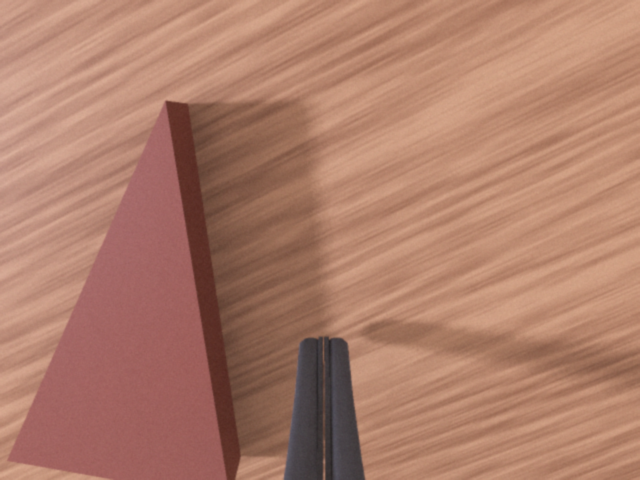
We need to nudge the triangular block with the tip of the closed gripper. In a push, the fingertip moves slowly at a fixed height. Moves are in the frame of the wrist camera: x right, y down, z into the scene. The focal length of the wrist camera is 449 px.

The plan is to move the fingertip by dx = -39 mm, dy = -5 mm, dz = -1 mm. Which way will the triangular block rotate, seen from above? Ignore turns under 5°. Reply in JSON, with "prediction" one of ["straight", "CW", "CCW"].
{"prediction": "CCW"}

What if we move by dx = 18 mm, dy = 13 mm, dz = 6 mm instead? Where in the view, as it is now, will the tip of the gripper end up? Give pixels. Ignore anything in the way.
(406, 399)
